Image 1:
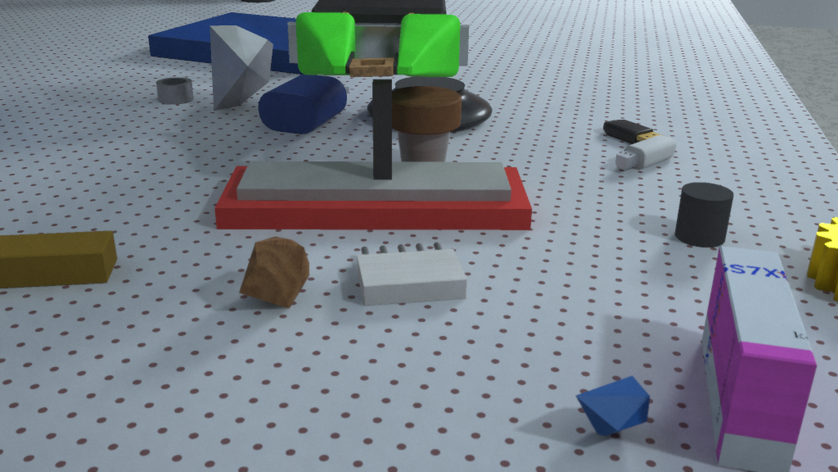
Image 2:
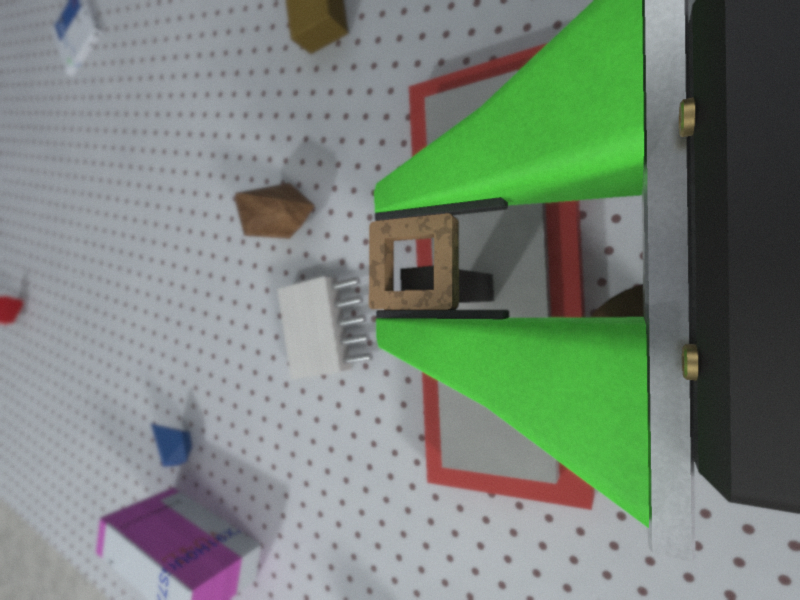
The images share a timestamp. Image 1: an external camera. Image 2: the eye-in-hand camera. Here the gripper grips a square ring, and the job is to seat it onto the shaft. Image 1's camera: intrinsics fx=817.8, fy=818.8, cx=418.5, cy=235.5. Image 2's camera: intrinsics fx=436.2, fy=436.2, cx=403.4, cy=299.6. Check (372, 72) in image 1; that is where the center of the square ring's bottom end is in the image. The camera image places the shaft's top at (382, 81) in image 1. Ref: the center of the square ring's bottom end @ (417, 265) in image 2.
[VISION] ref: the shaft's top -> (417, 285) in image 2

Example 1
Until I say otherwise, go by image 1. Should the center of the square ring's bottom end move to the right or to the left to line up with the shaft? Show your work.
Leading end at (372, 72), shaft at (382, 81)
Gap along the axis ≈ 3.8 mm
Pushed straight on, it lands at (372, 80)
Its miss has a component of 9.3 px to the left
Scale that way ≈ 2.14 px/mm
Offset = 9.3 / 2.14 = 4.3 mm
So: Right
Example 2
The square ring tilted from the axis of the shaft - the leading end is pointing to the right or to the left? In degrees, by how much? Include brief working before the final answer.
Leading end at (372, 72)
10 mm back along its center line: (371, 50)
If it were straight, that would be at (372, 50)
The difference has a component of 0.8 px to the left
At about 2.17 px/mm, that's 0.8 / 2.17 = 0.4 mm
Its back end leans asin(0.4 / 10) = 2° that way, so its leading end points to the right
So: Right, 2°
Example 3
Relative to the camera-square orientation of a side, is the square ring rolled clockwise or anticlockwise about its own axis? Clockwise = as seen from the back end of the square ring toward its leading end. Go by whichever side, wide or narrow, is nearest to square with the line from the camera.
Clockwise
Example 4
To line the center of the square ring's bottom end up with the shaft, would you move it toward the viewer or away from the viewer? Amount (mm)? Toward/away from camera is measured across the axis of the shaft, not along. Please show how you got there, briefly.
Image 1: leading end at (372, 72), shaft at (382, 81)
Image 2: leading end at (417, 265), shaft at (417, 285)
Let g be the gap along the axis, d the offset away from image 1's camera, and s the offset to the right in image 1
s ≈ -4.3 mm
In image 1 it looks 4.3 mm out along the axis: 0.97 g + 0.25 d = 4.3
In image 2 it looks 0.2 mm out along the axis: 0.44 g - 0.89 d - 0.11 s = 0.2
Solving: g = 3.9 mm, d = 2.2 mm
So: Toward, 2.2 mm
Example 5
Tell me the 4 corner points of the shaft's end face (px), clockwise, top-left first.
(372, 79), (391, 79), (391, 84), (372, 83)
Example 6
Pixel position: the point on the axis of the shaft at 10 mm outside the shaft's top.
(382, 60)
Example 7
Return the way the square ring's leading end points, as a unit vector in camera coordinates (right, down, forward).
[0.03, 0.92, 0.40]
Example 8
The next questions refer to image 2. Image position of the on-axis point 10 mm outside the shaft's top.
(396, 284)
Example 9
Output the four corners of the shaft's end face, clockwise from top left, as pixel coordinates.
(399, 268), (433, 265), (435, 304), (401, 305)
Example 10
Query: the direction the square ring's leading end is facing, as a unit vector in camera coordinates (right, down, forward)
[0.45, 0.03, 0.89]
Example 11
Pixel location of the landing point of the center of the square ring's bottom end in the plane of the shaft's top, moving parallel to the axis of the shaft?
(424, 266)
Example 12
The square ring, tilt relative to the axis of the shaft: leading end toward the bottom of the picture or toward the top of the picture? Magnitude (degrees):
Down, 2°
